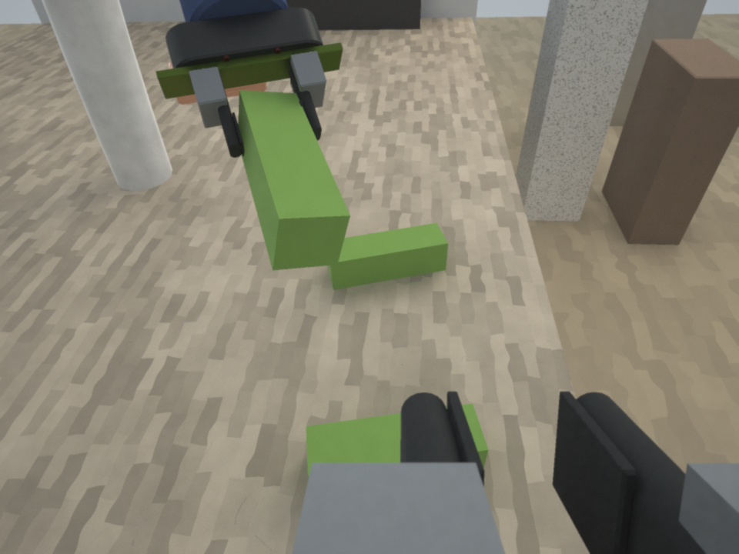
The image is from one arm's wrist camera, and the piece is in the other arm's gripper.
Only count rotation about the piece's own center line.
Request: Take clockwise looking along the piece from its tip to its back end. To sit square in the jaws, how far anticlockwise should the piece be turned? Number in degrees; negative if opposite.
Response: 13

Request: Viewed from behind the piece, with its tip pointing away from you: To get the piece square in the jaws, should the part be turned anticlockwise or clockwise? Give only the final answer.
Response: Clockwise

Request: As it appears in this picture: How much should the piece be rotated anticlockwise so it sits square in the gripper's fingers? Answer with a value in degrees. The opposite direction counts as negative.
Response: 13
